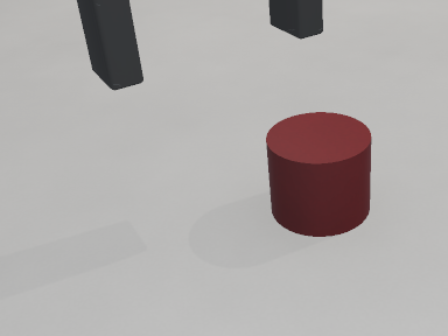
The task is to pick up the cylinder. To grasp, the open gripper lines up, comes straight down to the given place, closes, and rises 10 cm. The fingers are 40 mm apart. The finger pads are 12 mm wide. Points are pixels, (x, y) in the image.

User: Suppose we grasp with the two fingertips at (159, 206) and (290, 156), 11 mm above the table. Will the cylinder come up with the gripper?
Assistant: No
